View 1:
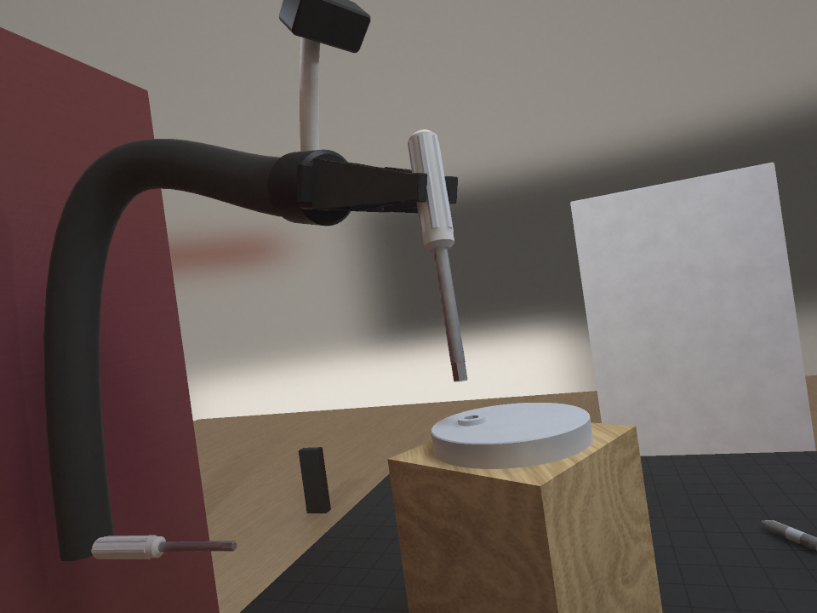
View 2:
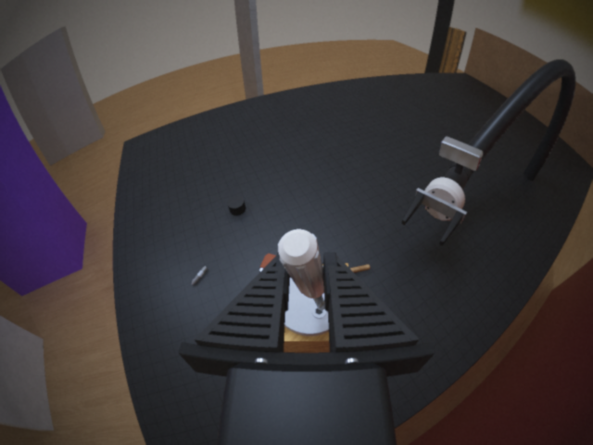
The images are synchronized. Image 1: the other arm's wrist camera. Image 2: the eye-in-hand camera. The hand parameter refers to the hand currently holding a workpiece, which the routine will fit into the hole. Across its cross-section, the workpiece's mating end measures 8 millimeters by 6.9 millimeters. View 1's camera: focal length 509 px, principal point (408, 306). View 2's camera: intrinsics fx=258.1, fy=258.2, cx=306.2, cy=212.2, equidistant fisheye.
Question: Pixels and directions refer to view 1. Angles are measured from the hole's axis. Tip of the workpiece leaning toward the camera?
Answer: Yes
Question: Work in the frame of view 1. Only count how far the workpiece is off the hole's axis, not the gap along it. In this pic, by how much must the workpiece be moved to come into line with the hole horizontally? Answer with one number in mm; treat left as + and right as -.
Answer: -2.9 mm
